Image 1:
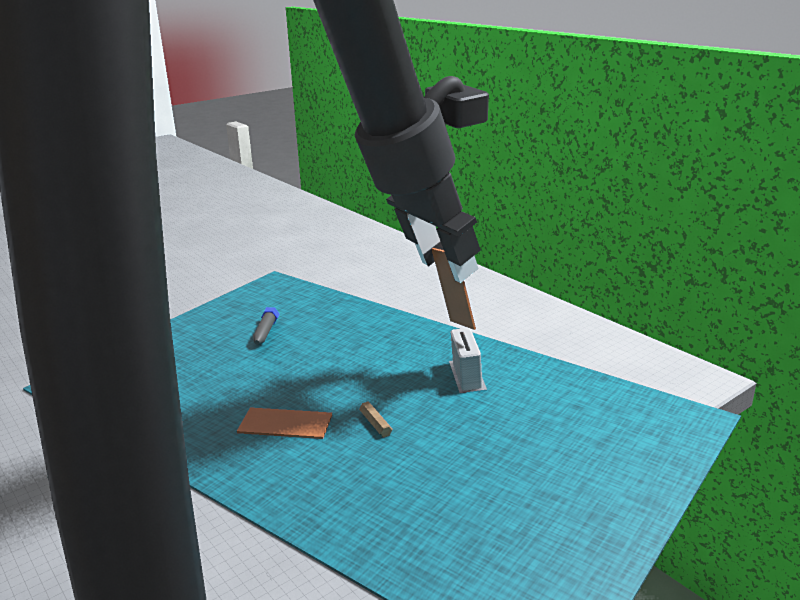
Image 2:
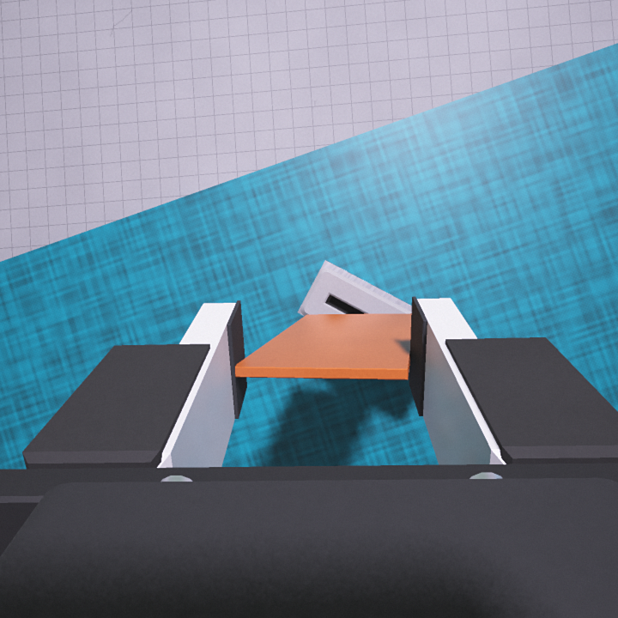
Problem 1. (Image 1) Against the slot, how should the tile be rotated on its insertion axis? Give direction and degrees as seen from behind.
Clockwise 29.4°

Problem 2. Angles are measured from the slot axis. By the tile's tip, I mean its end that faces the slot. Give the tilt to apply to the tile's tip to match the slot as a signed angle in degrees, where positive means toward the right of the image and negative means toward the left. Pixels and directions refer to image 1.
-9.1°

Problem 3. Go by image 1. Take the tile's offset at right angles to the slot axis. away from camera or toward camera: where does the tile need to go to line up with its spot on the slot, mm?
toward camera, 5 mm

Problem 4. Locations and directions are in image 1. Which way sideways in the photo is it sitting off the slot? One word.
left

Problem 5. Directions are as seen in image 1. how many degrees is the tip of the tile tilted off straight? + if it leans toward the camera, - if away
+1.7°

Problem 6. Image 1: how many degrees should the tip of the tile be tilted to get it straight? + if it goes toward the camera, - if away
-1.7°

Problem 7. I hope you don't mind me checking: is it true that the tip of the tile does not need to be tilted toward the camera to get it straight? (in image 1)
Yes
